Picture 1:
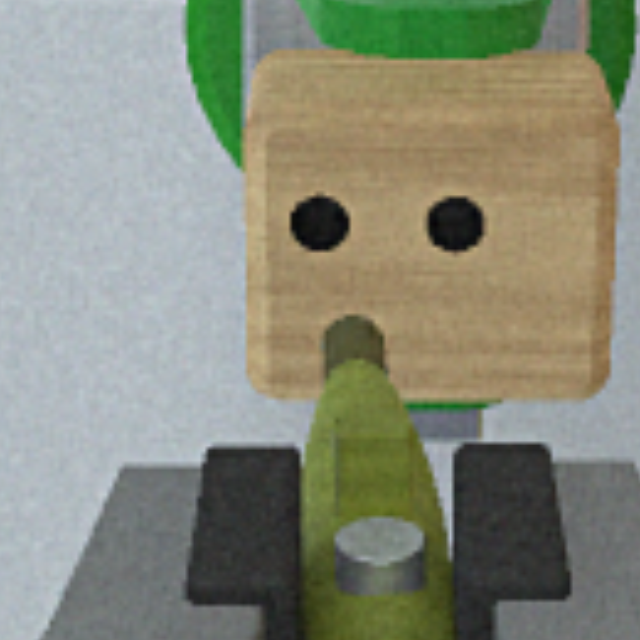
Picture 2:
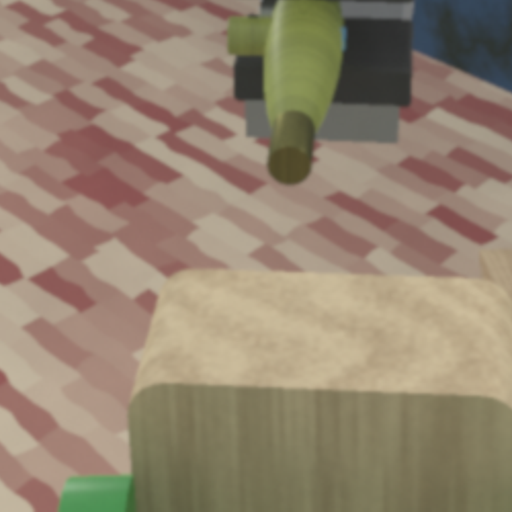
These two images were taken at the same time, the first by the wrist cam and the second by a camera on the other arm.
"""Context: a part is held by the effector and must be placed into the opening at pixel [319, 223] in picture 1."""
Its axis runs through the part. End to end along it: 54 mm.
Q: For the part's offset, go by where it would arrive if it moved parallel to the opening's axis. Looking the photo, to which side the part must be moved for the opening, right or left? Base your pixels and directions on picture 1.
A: Left

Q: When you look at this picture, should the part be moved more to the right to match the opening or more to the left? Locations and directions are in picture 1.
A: left

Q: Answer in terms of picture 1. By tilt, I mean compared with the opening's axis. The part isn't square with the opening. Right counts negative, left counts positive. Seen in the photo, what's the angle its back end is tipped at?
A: -3°

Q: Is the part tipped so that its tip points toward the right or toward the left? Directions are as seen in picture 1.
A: Its tip points toward the left.

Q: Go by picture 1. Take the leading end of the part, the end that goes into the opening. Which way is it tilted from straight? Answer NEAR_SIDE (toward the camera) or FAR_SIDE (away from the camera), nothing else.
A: FAR_SIDE

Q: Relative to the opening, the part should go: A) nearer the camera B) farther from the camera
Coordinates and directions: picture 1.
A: B
